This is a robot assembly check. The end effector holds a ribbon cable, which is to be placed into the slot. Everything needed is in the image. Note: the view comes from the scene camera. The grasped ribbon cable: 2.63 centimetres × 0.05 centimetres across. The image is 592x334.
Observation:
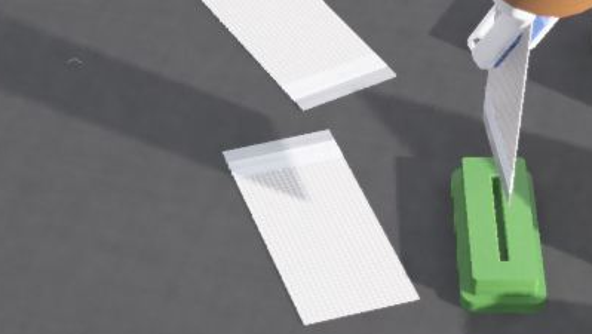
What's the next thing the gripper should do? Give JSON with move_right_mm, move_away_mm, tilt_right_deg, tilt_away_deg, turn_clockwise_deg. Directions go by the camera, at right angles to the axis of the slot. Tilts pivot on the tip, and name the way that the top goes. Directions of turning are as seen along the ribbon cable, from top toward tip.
{"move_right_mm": 2.0, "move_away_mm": -0.6, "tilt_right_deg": -1, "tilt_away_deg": 5, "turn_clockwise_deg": 8}

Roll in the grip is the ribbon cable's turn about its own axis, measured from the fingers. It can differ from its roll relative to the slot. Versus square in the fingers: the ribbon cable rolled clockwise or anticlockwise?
Clockwise

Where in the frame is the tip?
x=496, y=161

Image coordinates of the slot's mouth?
x=499, y=216

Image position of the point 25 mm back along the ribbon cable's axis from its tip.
x=506, y=77

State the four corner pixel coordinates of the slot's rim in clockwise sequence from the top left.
x=491, y=175, x=499, y=175, x=508, y=260, x=499, y=260

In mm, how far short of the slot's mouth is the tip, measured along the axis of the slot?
15.4 mm

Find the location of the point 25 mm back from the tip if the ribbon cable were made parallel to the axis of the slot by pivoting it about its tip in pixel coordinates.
x=505, y=70

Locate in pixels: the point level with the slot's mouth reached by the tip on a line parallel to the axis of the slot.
x=490, y=214

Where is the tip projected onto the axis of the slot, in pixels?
x=505, y=164
